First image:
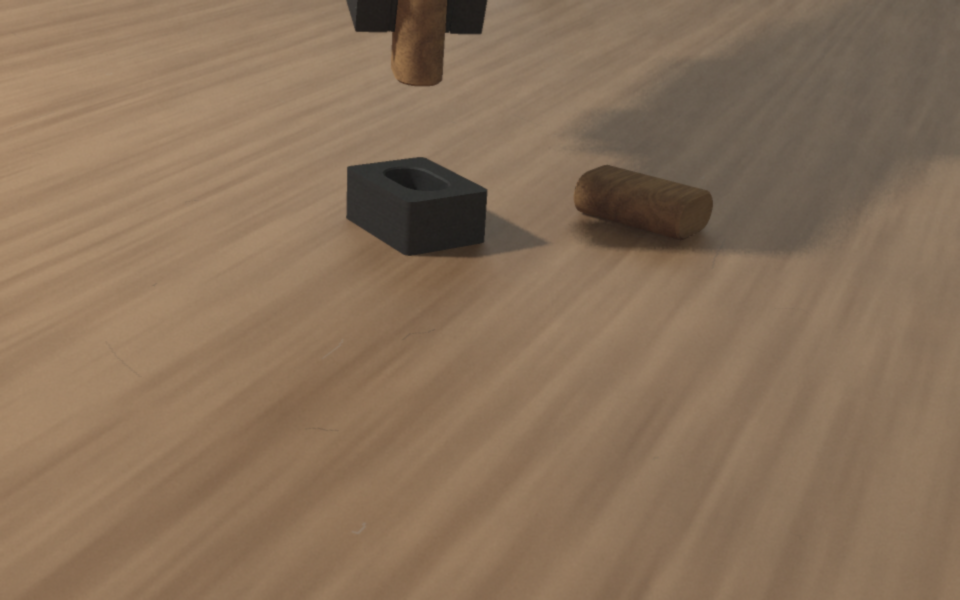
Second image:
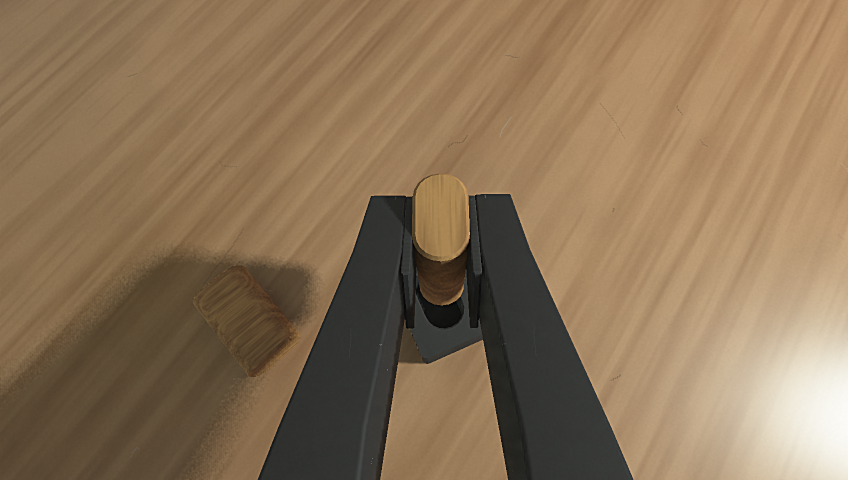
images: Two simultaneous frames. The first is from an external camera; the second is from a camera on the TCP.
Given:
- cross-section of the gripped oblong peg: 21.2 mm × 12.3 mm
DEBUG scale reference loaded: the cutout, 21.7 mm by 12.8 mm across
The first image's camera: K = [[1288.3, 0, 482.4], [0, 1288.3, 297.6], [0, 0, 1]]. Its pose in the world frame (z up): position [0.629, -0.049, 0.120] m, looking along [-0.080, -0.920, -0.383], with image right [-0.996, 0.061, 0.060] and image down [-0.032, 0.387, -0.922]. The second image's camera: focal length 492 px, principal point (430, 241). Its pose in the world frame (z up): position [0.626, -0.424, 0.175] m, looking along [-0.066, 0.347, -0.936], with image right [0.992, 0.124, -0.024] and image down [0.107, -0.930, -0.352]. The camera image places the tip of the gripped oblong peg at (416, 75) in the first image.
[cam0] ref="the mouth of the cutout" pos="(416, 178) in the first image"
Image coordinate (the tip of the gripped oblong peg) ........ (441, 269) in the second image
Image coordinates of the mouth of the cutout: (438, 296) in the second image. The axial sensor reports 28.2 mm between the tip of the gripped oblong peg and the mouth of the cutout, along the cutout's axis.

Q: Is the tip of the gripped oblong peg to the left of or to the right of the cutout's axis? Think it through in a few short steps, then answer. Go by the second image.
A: Tip at (441, 269), cutout at (438, 296)
Gap along the axis ≈ 28.2 mm
Pushed straight in, it lands at (441, 294)
Its miss has a component of 3.8 px right
Scale that way ≈ 3.0 px/mm
Offset = 3.8 / 3.0 = 1.3 mm
So: Right
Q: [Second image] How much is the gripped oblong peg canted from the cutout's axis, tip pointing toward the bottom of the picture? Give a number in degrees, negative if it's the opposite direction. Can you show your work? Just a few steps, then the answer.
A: Tip at (441, 269)
30 mm back along its center line: (440, 223)
If it were straight, that would be at (440, 229)
The difference has a component of 5.8 px toward the top of the picture
At about 4.13 px/mm, that's 5.8 / 4.13 = 1.4 mm
Its rear end leans asin(1.4 / 30) = 3° that way, so its tip points toward the bottom of the picture
So: 3
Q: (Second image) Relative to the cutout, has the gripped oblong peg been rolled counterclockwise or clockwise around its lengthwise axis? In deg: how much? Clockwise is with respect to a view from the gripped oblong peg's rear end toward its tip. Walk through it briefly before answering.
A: Across its tip, its midline runs from (422, 269) to (460, 269)
Matched to the cutout, that would run from (423, 276) to (459, 262)
So it's rolled about 23° clockwise
So: 23° clockwise
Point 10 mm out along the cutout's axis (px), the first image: (417, 142)
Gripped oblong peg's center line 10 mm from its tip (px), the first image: (418, 38)
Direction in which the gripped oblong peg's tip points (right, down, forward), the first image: [-0.07, 0.90, 0.43]
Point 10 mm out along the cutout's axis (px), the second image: (437, 288)
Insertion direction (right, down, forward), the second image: [0.02, 0.35, 0.94]
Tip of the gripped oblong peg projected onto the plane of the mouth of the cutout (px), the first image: (412, 179)
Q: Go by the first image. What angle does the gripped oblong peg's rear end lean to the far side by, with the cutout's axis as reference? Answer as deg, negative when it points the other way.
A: -3
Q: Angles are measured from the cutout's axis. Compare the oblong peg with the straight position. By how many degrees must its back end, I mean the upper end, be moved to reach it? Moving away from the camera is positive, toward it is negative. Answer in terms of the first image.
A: +3°
